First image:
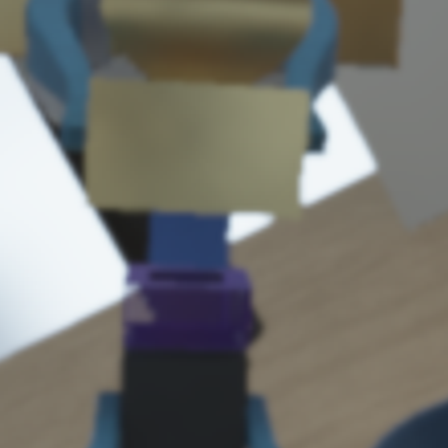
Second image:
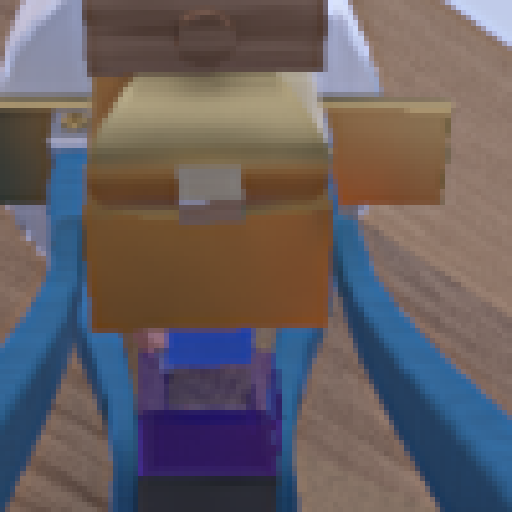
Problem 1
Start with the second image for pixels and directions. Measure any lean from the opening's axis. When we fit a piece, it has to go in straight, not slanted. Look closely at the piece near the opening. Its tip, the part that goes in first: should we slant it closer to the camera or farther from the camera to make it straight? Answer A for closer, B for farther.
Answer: A

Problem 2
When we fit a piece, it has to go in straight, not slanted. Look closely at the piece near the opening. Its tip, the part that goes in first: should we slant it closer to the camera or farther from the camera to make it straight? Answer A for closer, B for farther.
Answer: A

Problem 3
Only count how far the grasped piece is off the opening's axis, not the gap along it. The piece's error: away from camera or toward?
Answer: Away from the camera.

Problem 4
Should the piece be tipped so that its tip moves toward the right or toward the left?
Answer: Its tip should move toward the left.
